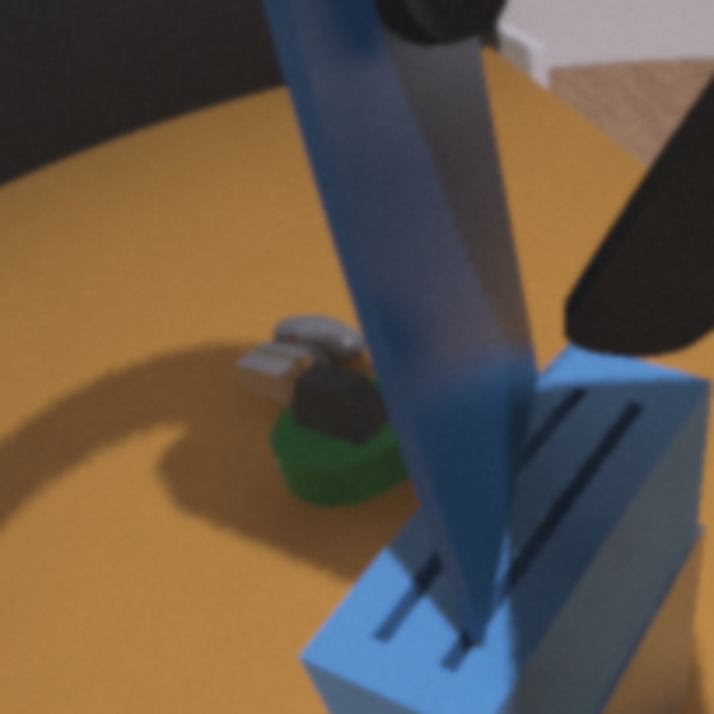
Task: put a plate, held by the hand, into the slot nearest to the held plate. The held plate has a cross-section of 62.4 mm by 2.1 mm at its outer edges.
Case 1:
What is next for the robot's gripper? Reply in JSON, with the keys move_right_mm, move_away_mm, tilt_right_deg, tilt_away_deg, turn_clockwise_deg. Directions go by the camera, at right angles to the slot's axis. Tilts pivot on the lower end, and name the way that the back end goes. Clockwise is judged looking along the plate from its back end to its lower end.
{"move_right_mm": -3.1, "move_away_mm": 1.1, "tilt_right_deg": 5, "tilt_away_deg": -3, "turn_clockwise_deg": 22}
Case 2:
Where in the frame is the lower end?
(509, 485)
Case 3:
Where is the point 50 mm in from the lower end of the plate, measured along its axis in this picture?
(439, 185)
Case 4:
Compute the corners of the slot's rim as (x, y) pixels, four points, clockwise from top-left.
(573, 387), (586, 390), (386, 640), (371, 634)
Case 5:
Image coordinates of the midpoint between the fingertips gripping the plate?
(406, 45)
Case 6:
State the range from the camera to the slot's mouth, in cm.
13.1 cm
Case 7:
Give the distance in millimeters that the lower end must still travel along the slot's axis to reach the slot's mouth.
2.4 mm
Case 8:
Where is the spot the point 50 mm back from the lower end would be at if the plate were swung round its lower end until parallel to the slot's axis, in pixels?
(475, 184)
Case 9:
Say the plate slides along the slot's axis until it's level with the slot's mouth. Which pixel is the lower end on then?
(511, 495)
